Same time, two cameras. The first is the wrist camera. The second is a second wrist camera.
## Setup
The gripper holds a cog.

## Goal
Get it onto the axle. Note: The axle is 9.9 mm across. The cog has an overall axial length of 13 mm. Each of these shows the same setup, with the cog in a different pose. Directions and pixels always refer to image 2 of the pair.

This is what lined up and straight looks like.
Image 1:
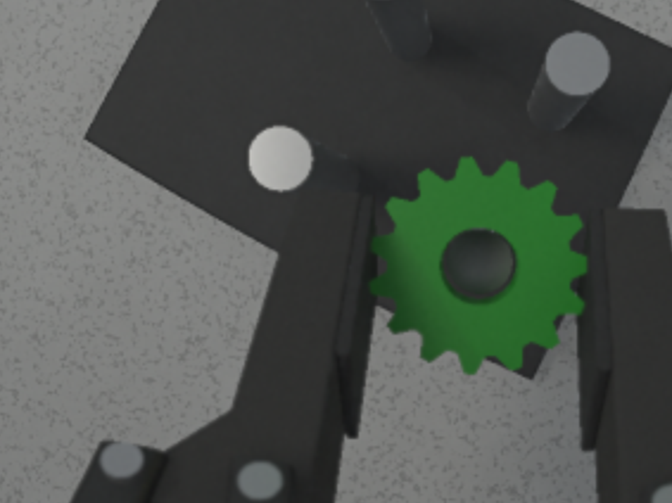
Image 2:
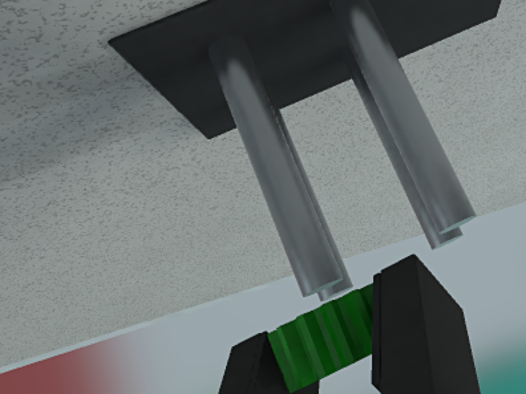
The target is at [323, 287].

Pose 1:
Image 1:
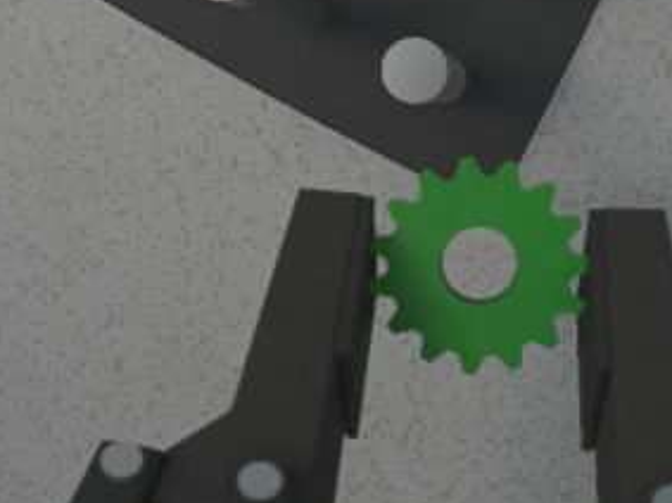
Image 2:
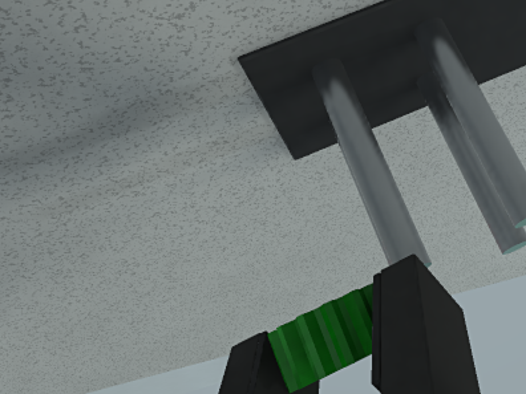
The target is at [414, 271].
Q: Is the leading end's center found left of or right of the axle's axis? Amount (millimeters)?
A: 21.7 mm left

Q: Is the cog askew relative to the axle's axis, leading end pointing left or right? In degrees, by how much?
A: 1° left

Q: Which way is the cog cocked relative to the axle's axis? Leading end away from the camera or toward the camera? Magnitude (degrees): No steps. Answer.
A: 7° toward
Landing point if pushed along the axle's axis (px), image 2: [325, 291]

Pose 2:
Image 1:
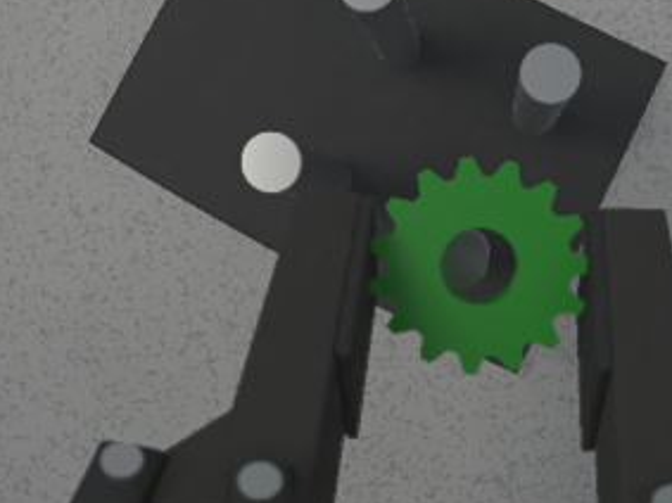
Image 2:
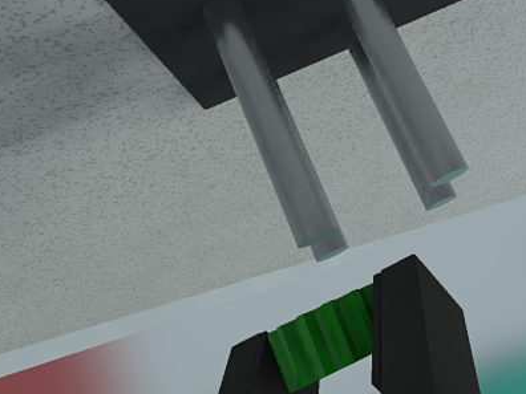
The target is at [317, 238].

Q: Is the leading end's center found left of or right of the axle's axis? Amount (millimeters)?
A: 3.1 mm left

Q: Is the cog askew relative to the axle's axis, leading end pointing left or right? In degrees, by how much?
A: 0°

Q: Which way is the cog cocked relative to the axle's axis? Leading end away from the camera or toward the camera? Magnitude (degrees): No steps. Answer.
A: 0°
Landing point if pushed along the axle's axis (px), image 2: [305, 245]

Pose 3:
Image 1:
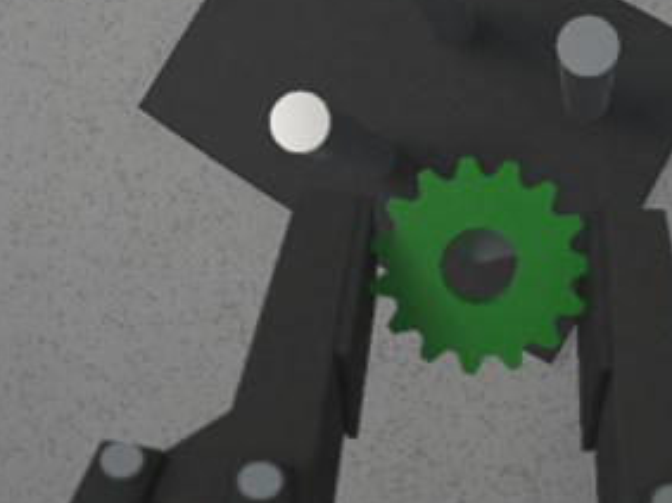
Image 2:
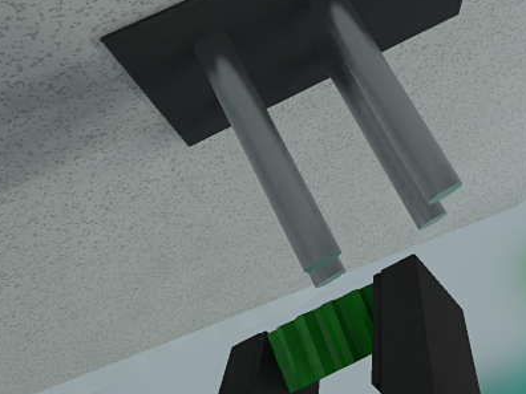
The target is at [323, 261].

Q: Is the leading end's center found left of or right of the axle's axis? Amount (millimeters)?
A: 3.0 mm left

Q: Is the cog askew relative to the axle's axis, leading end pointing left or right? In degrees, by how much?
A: 5° right

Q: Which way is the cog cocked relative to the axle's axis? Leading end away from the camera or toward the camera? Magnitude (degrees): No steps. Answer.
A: 2° toward
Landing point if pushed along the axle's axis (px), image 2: [310, 266]

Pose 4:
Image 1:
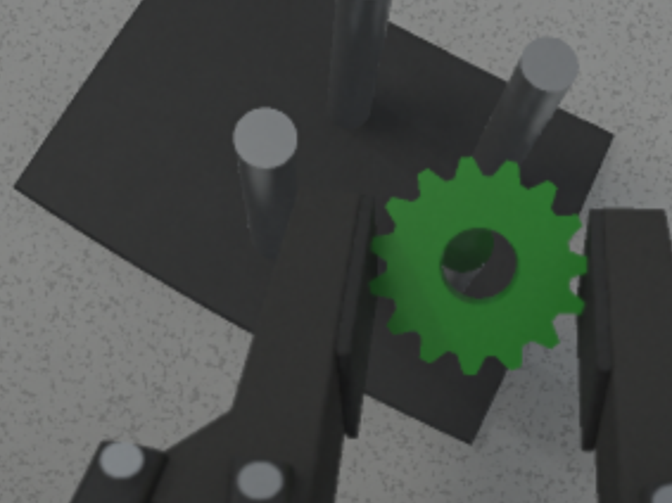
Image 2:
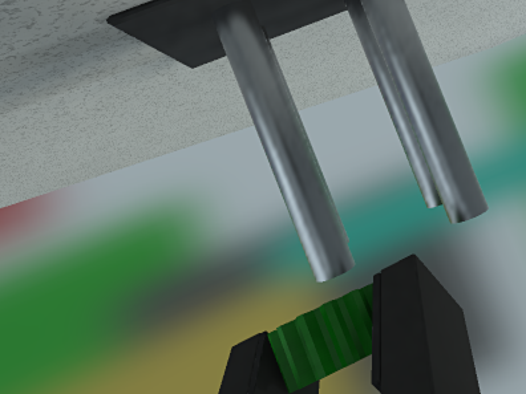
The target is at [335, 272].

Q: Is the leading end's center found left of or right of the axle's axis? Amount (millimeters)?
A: 3.8 mm left

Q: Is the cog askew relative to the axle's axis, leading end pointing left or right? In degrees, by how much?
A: 1° left

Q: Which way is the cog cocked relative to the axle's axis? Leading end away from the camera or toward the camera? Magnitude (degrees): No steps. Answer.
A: 17° away
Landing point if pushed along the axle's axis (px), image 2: [321, 281]

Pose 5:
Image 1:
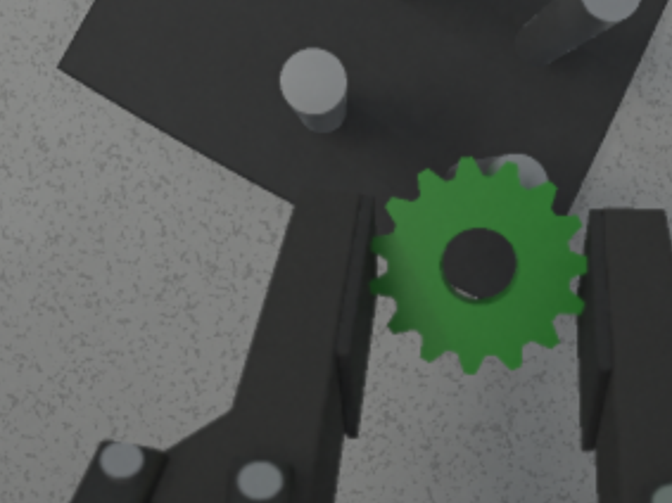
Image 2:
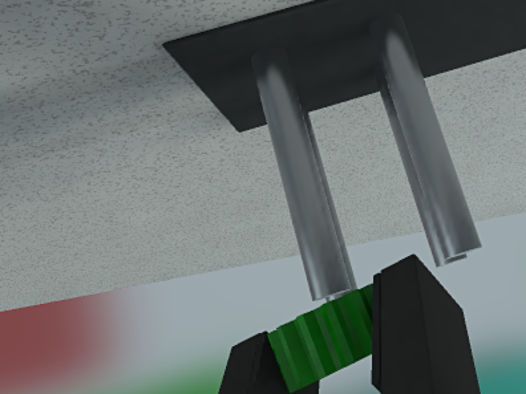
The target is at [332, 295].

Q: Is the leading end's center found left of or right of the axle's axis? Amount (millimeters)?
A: 1.0 mm left

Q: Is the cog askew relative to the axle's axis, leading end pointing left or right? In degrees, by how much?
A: 7° left

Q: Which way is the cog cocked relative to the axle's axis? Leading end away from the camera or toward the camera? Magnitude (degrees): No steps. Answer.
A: 2° away
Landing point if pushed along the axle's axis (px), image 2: [327, 293]
